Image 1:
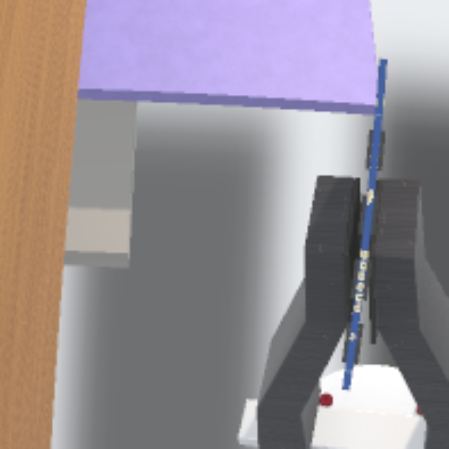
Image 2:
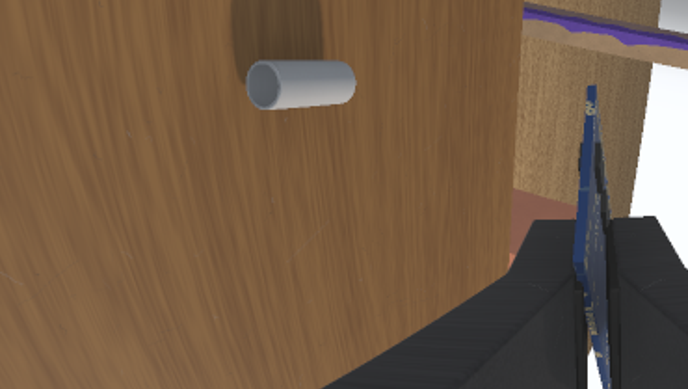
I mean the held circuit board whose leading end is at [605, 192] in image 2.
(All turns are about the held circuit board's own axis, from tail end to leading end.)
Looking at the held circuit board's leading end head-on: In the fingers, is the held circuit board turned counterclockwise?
No

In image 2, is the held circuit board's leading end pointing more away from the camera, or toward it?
Away

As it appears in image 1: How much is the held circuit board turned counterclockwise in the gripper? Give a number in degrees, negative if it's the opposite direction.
-4
